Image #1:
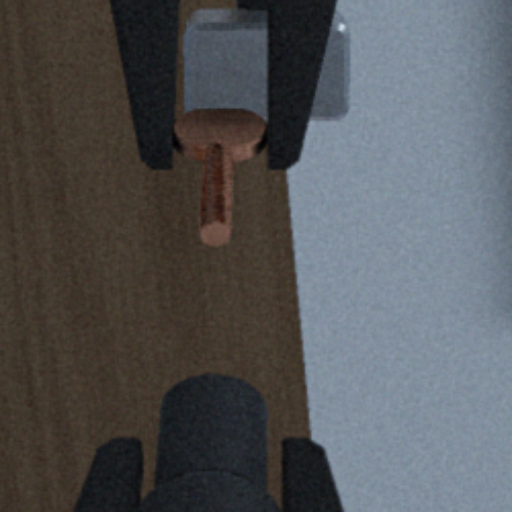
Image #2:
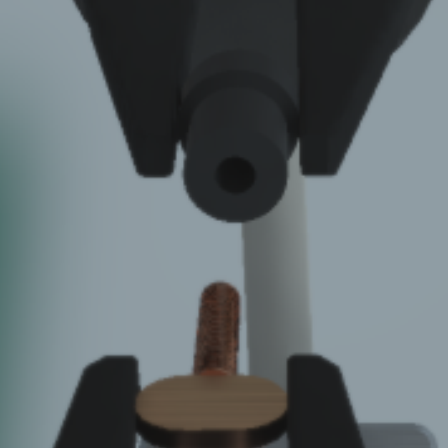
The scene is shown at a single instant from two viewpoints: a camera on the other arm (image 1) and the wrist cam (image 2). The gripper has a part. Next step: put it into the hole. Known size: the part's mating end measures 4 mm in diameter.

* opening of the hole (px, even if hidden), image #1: [214, 410]
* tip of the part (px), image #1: [215, 235]
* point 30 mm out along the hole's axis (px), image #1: [221, 230]
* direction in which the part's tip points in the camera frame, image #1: [0.00, 0.65, -0.76]
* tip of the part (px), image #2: [220, 299]
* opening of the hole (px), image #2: [235, 175]
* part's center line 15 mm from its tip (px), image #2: [214, 377]
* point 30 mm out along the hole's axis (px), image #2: [227, 298]
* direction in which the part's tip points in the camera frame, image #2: [-0.02, -0.38, 0.93]
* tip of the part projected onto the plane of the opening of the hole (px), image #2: [229, 184]
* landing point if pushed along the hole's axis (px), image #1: [207, 403]
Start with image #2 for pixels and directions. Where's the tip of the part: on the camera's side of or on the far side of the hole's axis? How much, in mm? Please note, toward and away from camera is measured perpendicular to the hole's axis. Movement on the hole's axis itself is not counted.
far side, 1.2 mm
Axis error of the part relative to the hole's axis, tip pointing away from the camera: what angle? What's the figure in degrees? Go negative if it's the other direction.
0
